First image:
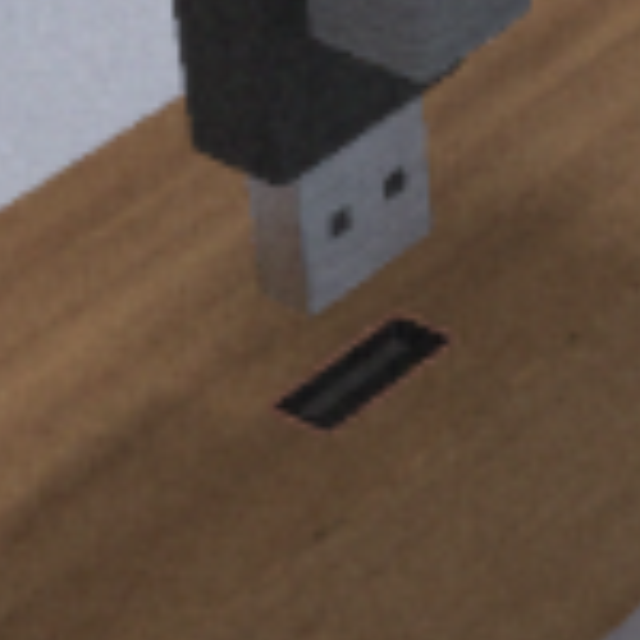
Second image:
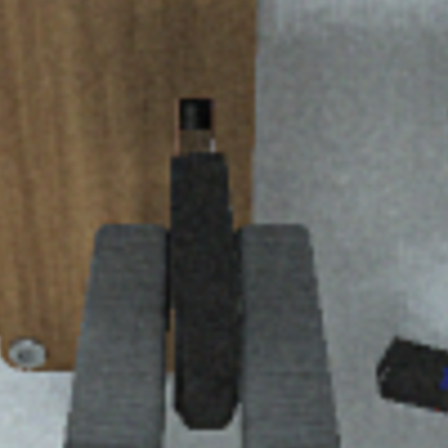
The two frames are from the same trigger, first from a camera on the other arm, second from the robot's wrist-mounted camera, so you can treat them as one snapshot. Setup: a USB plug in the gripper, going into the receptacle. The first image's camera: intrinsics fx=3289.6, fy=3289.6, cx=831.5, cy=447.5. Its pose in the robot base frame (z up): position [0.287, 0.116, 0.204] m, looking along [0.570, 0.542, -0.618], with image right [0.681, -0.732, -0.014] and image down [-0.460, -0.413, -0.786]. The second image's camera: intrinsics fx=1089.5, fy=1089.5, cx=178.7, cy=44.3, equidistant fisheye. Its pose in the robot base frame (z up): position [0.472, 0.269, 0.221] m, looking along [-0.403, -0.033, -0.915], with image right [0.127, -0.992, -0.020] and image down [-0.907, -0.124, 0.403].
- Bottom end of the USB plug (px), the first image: [347, 263]
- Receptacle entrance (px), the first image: [364, 372]
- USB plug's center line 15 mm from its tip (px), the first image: [328, 67]
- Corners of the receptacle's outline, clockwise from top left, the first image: [271, 407], [397, 314], [454, 339], [329, 434]
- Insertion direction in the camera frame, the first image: [0.01, 0.79, 0.62]
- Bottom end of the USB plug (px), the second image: [195, 164]
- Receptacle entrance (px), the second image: [196, 134]
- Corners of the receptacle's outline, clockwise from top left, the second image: [179, 98], [212, 98], [212, 169], [179, 169]
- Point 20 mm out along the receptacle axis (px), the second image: [195, 203]
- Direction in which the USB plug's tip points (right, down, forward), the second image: [-0.01, -0.41, 0.91]
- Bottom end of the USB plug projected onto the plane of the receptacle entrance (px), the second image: [195, 135]
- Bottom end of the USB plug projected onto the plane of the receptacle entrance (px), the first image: [362, 374]
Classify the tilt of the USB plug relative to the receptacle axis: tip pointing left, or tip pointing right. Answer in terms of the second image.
Left
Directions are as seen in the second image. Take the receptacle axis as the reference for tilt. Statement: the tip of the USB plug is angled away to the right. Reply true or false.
false
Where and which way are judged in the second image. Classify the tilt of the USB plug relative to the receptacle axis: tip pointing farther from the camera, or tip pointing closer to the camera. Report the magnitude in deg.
Closer, 0.1°
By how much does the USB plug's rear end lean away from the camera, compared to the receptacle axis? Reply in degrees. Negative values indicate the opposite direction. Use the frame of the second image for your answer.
0.1
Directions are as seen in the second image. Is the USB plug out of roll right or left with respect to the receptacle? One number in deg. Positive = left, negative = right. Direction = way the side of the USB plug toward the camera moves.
0.0
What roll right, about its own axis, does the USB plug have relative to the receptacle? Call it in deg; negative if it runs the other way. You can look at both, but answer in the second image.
0.0
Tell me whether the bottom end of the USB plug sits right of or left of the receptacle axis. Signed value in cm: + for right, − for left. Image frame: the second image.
0.00
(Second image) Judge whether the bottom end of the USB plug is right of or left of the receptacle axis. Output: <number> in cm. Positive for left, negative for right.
0.00
